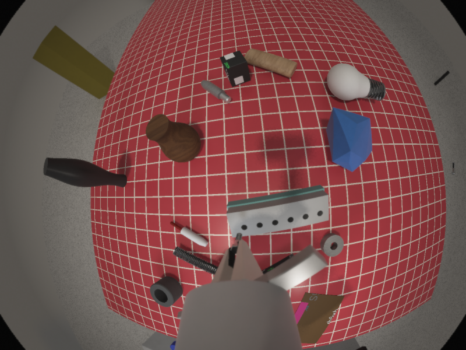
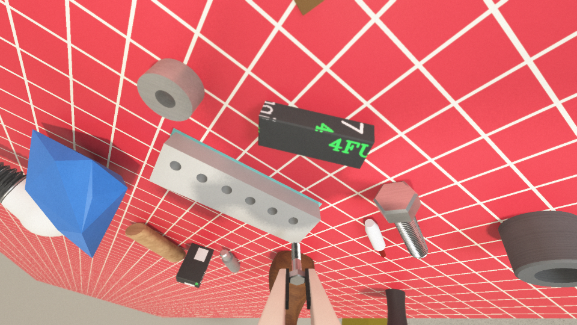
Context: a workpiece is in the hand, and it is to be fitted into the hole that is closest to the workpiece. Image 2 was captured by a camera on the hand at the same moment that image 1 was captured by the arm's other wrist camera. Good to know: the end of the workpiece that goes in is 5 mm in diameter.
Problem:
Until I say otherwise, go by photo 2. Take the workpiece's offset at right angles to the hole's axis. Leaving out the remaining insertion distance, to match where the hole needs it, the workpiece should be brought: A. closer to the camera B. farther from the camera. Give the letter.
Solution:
A
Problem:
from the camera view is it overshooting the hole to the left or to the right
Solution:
to the right
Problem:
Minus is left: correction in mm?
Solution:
-1 mm
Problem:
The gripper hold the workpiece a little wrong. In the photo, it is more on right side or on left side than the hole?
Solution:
Right side
